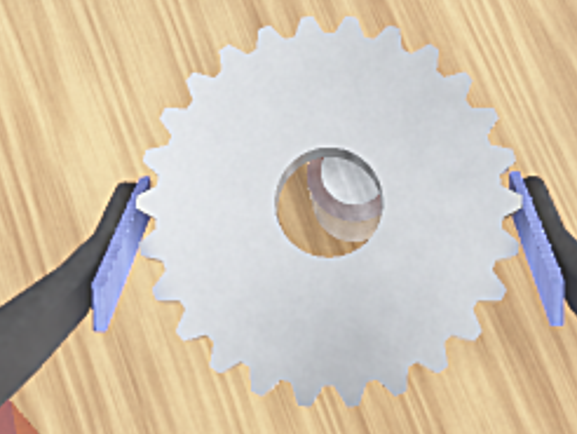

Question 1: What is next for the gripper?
Shift the held gear 3.3 mm to the right and 5.1 mm toward the top of the picture. Then push it straight on.
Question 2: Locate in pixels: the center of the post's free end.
(354, 170)
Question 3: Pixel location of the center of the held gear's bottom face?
(329, 209)
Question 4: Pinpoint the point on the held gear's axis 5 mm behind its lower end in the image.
(329, 204)
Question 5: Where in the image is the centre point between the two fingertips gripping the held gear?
(330, 192)
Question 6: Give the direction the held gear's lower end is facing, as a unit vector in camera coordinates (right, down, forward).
[0.01, 0.33, 0.94]
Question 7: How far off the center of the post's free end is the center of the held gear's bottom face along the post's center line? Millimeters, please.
Hard to tell when looking along the axis: probably 0 to 13 mm. A side view would help.
